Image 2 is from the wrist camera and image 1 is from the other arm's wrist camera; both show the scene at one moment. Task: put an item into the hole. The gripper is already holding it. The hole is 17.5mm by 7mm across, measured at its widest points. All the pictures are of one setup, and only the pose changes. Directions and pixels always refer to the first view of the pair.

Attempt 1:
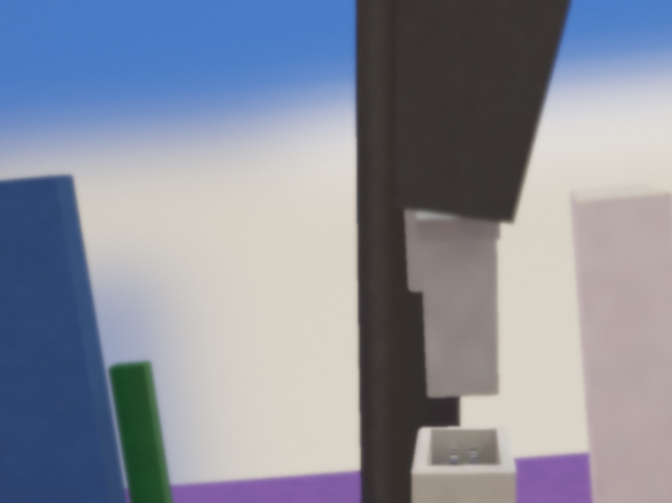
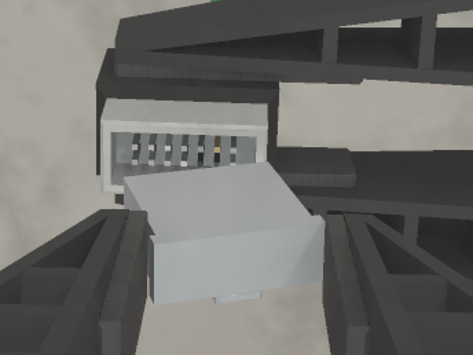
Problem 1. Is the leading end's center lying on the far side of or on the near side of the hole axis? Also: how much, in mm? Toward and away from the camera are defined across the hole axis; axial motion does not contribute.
Near side, 1.9 mm
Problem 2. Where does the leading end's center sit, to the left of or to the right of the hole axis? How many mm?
Left, 0.1 mm
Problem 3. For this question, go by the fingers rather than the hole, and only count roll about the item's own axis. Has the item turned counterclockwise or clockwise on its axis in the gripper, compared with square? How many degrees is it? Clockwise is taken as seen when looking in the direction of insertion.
0°
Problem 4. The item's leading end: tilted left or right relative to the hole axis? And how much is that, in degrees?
Right, 1°
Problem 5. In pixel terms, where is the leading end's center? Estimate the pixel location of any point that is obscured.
[461, 356]

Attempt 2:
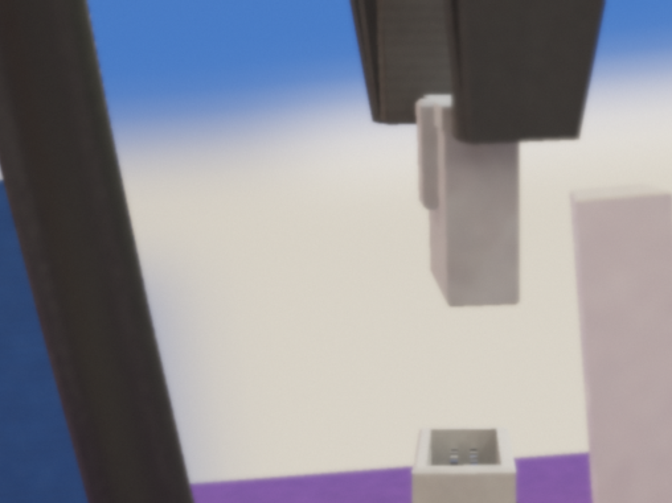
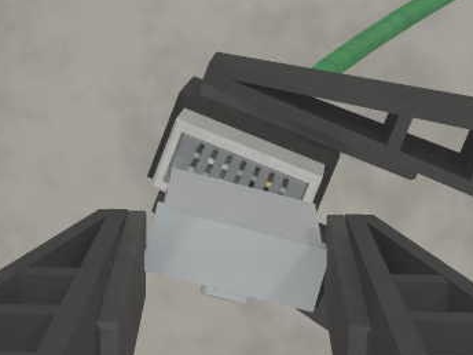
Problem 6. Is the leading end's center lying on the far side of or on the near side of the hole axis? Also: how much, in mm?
Near side, 1.5 mm
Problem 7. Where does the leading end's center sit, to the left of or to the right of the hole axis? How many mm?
Right, 0.9 mm
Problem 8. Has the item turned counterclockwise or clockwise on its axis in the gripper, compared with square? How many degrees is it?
Clockwise, 13°
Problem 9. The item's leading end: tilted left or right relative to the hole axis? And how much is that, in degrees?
0°
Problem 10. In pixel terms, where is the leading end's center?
[472, 288]

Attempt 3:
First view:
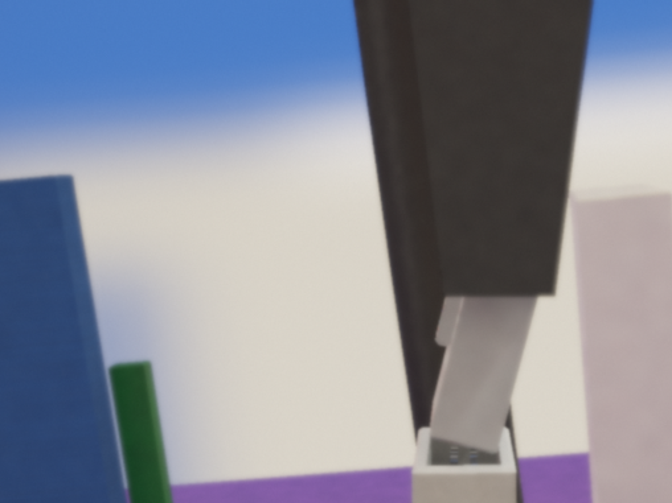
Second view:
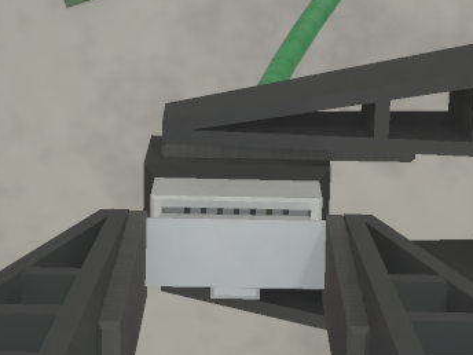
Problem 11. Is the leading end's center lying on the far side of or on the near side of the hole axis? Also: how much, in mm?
Far side, 0.2 mm
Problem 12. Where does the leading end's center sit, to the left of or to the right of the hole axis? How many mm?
Left, 0.1 mm
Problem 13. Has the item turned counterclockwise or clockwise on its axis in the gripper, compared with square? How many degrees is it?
0°
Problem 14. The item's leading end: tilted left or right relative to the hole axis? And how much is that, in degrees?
Left, 15°
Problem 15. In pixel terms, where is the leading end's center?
[462, 427]

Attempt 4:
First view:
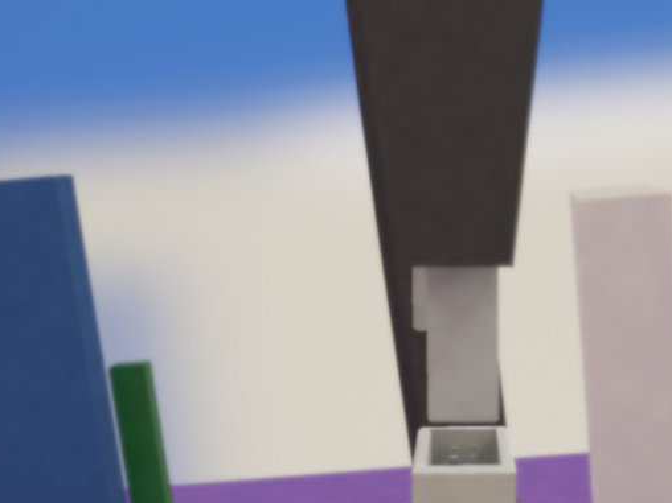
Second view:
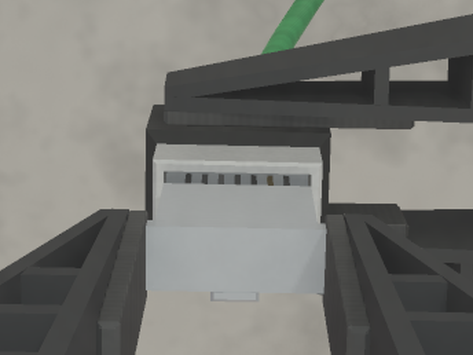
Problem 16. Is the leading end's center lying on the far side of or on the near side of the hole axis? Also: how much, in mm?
0.0 mm
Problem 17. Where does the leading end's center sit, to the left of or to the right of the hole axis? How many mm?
0.0 mm
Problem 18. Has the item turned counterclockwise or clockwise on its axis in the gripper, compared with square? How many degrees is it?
0°
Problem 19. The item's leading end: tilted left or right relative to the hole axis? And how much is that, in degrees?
0°
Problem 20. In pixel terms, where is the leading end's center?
[463, 406]

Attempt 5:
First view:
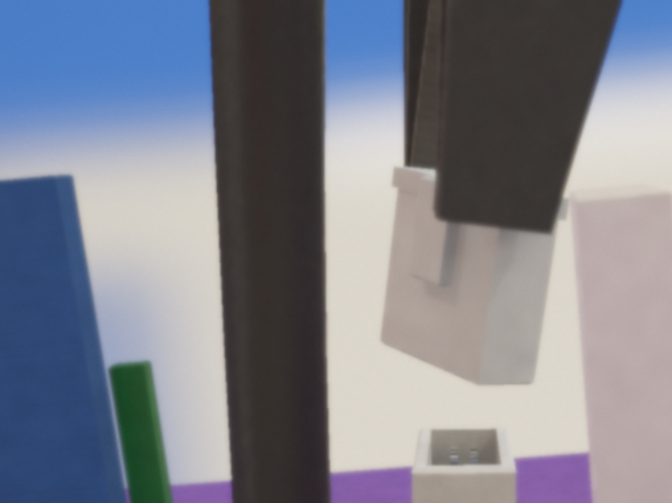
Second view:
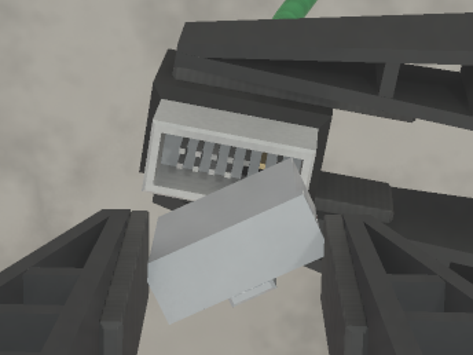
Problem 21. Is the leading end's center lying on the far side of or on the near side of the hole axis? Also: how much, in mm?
Near side, 2.0 mm
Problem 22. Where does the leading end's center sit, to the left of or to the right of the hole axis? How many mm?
Left, 0.9 mm
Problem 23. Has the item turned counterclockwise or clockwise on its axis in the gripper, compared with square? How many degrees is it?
Counterclockwise, 26°
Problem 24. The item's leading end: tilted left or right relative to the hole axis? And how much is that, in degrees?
Left, 8°
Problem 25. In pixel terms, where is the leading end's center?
[453, 363]

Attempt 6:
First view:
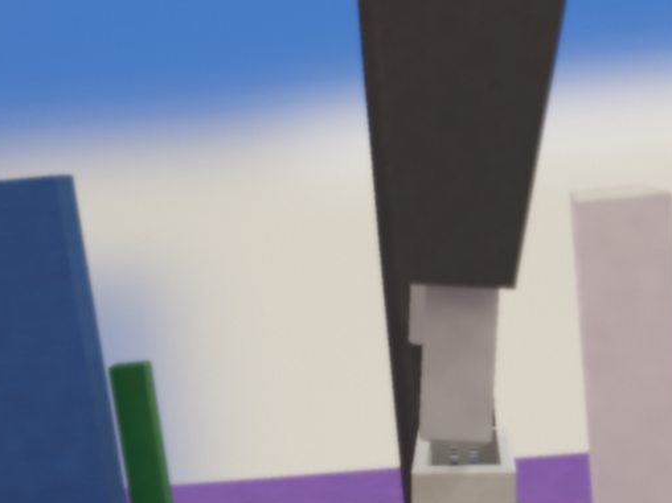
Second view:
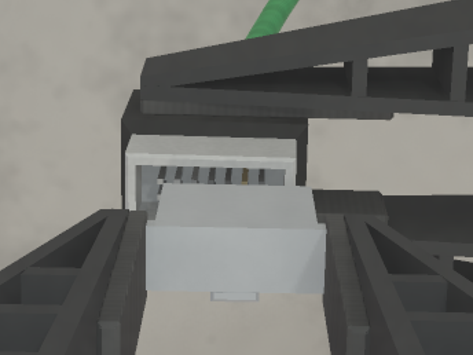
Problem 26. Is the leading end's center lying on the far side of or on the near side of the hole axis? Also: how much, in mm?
Near side, 3.3 mm
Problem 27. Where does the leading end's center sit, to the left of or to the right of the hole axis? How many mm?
Left, 0.8 mm
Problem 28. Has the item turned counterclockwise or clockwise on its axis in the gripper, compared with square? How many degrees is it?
0°
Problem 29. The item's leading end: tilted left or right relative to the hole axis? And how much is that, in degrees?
Left, 3°
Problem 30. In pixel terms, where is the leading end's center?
[455, 422]
